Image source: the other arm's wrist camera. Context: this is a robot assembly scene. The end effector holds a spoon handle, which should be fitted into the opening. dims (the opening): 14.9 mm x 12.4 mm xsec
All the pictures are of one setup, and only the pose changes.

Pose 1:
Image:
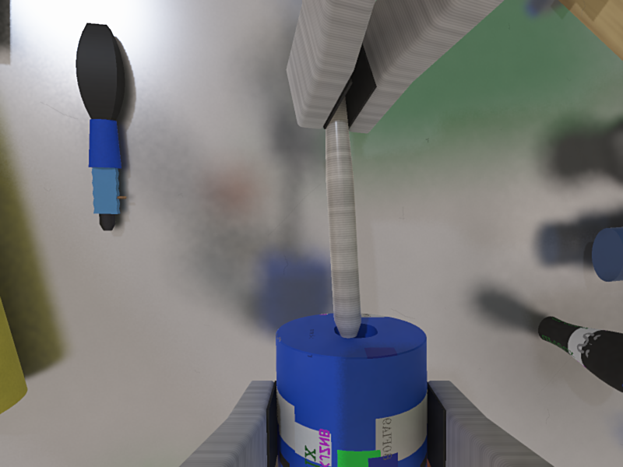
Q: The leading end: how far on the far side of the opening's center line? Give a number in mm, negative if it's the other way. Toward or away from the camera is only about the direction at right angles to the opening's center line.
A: -5.4
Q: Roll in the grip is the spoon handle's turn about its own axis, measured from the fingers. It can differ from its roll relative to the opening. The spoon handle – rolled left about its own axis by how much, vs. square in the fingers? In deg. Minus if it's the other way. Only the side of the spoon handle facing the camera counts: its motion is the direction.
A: 18
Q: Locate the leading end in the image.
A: [348, 334]
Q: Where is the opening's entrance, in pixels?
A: [355, 330]
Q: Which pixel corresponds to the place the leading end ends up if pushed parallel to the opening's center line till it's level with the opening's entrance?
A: [348, 335]

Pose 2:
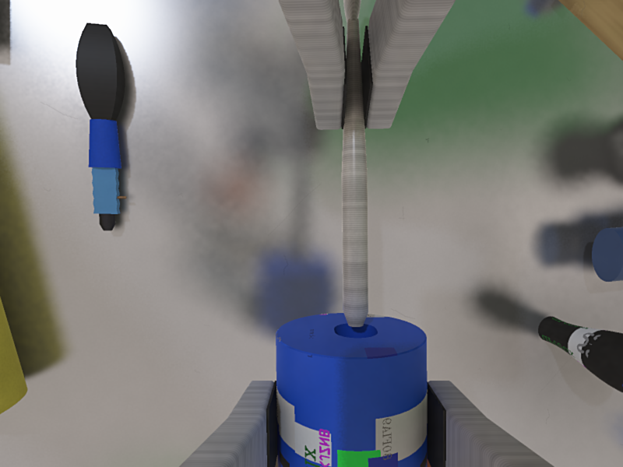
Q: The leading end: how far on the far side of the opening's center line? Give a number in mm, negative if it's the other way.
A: 0.0
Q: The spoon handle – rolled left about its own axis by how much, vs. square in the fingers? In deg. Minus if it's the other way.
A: 0
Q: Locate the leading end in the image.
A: [355, 324]
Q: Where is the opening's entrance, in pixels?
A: [355, 330]
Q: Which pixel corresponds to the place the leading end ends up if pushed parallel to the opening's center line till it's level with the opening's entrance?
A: [355, 330]

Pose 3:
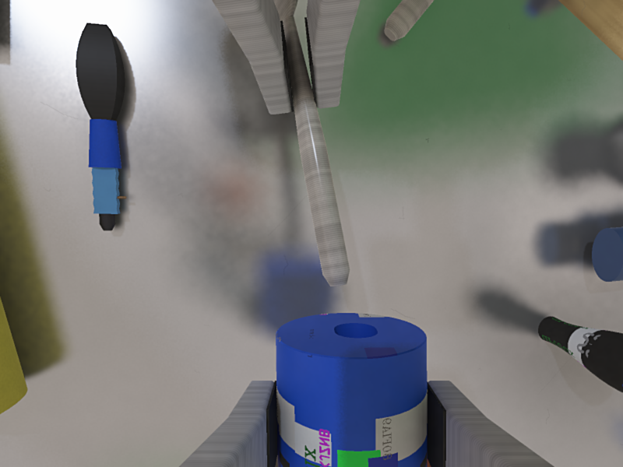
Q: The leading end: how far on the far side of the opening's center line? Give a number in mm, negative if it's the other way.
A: 5.2
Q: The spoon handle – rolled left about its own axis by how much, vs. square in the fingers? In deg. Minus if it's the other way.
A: -30
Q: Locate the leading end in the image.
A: [338, 285]
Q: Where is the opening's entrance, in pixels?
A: [355, 330]
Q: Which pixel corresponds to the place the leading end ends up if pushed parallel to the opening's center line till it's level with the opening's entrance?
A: [339, 324]

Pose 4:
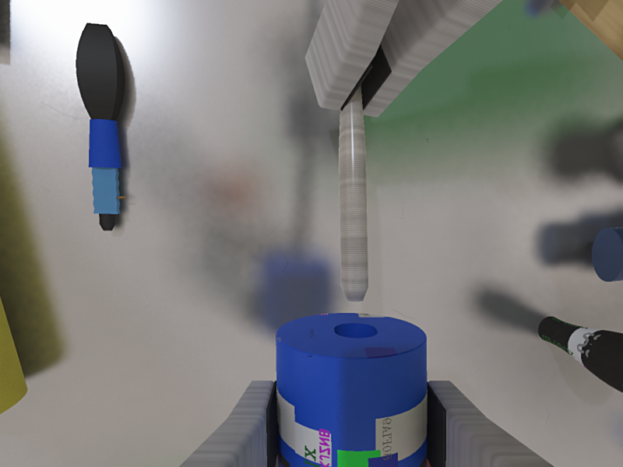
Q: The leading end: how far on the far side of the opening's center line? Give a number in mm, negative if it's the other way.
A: 1.7
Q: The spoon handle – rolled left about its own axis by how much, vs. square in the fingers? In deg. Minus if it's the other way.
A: 12
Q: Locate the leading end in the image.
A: [354, 300]
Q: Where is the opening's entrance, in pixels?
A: [355, 330]
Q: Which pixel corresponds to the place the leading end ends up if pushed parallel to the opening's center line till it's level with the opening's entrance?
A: [355, 328]

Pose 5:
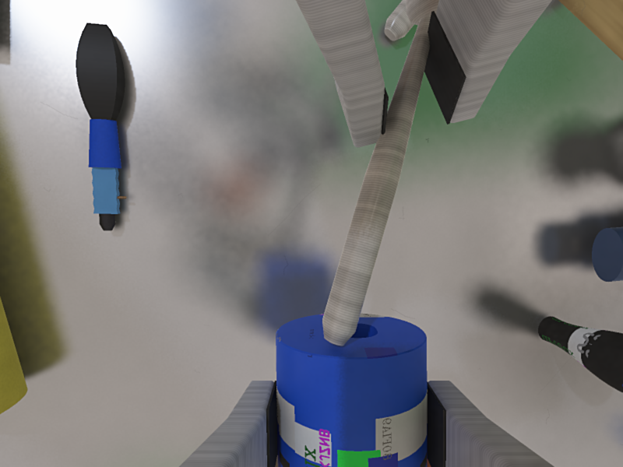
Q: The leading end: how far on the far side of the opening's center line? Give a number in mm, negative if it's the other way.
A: -15.0
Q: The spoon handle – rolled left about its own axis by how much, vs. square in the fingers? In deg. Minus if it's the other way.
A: -33
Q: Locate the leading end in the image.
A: [333, 341]
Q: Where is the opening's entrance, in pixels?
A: [355, 330]
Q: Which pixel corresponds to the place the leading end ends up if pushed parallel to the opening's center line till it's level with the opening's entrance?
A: [333, 347]

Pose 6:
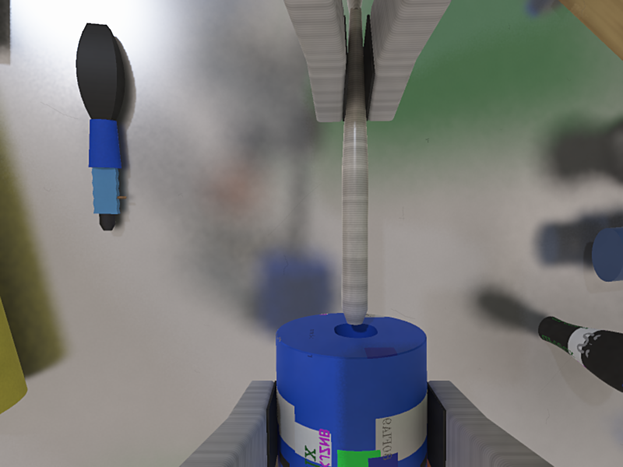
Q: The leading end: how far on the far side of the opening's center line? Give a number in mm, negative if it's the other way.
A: -2.9
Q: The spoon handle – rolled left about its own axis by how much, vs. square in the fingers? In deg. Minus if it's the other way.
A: 0
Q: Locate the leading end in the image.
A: [354, 321]
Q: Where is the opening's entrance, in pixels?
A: [355, 330]
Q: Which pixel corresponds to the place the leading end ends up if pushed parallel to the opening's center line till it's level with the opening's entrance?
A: [354, 332]

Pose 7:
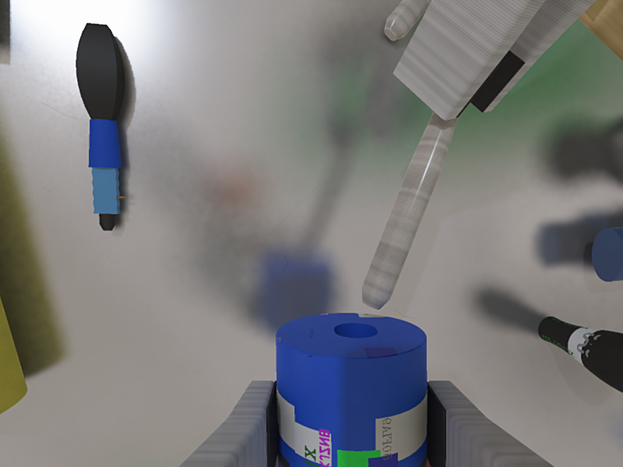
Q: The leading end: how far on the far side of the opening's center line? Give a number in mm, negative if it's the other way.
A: 1.1
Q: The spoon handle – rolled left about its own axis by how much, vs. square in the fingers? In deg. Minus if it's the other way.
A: 19
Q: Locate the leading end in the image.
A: [370, 305]
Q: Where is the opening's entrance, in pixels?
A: [355, 330]
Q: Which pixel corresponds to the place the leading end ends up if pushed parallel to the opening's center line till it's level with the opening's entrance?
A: [370, 329]

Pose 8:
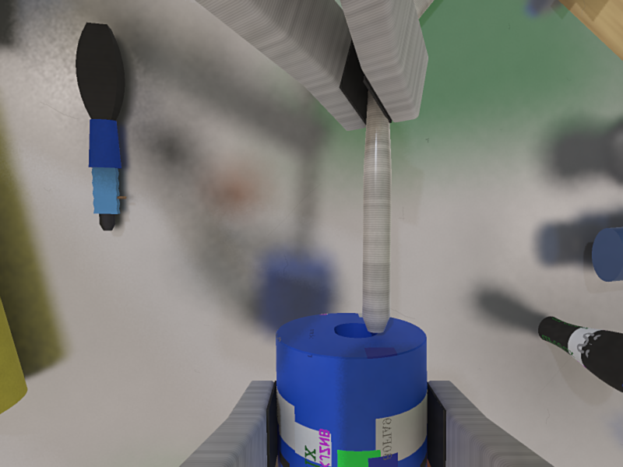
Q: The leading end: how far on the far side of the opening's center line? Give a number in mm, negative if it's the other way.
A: -5.8
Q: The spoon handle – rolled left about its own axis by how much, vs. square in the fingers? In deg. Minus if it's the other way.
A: -16
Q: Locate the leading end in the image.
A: [376, 330]
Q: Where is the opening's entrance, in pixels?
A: [355, 330]
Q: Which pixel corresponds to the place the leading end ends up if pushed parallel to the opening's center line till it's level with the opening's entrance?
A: [376, 336]
